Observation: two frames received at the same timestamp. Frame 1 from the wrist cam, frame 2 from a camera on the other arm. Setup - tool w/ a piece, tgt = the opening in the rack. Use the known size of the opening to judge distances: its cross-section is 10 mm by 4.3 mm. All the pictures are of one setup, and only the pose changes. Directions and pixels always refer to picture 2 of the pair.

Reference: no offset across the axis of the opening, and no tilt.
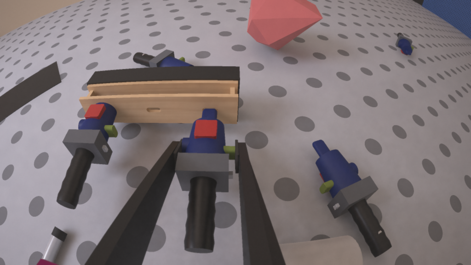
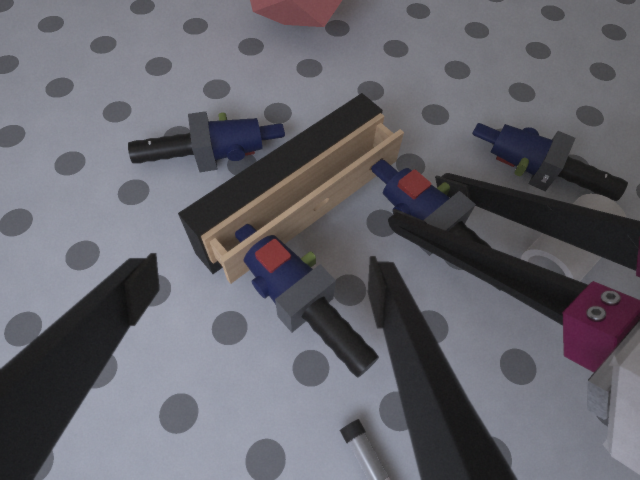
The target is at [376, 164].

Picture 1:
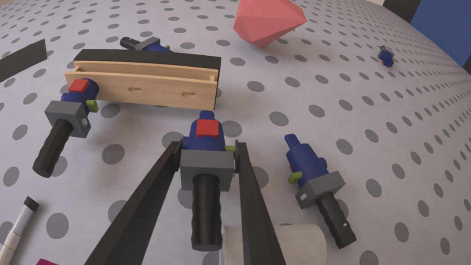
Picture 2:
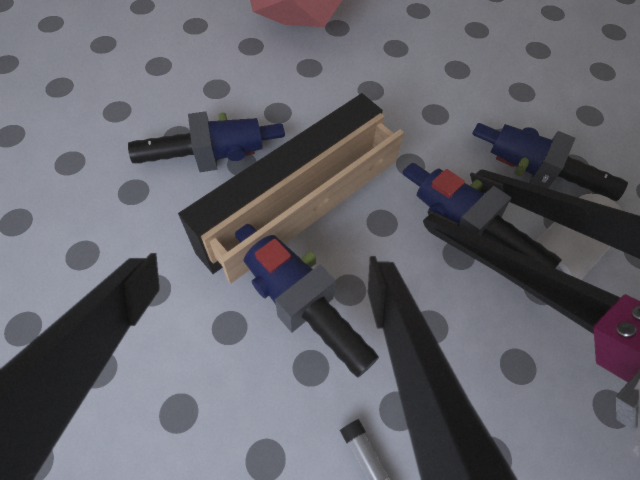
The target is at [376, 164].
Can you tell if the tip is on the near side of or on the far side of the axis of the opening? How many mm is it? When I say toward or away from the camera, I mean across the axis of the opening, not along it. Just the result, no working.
far side, 11.0 mm

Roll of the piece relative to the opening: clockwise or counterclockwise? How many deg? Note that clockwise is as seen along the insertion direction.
counterclockwise, 1°

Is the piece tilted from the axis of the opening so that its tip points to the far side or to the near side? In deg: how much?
far side, 2°

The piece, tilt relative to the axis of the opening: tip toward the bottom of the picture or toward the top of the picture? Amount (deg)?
down, 5°
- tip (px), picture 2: [407, 168]
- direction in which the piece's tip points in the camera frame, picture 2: [-0.70, -0.60, 0.39]
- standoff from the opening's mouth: 10.3 mm

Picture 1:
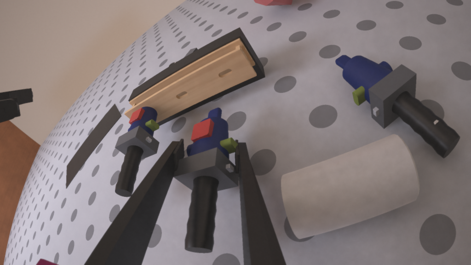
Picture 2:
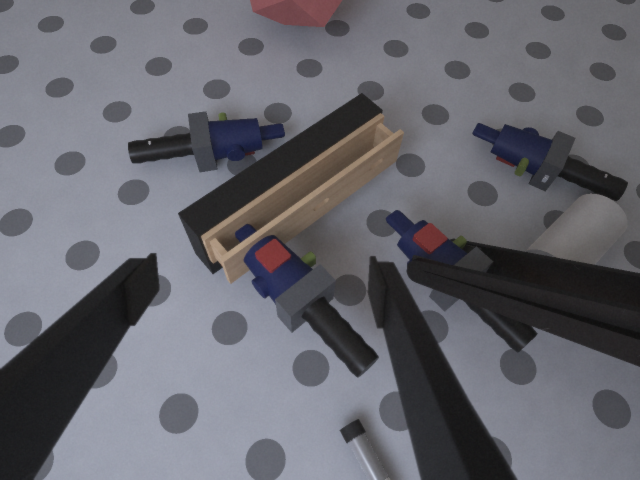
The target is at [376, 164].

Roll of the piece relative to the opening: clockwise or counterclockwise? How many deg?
0°

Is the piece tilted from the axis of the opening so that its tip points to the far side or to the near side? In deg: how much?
far side, 2°
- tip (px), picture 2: [391, 214]
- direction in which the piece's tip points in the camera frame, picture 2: [-0.64, -0.67, 0.37]
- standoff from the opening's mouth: 23.8 mm

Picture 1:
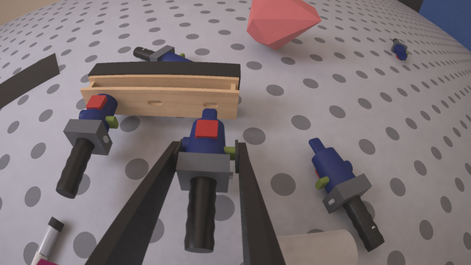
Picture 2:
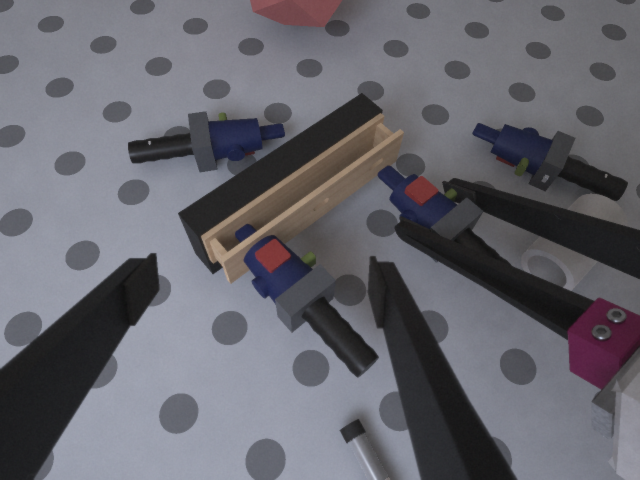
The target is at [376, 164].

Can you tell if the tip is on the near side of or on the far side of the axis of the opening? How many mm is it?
far side, 0.1 mm

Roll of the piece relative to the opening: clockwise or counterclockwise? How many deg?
0°

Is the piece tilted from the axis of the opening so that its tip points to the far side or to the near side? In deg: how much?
0°

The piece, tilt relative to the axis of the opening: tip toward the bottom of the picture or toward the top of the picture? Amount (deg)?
0°
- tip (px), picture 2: [382, 170]
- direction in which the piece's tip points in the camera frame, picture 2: [-0.66, -0.67, 0.34]
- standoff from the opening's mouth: 4.9 mm
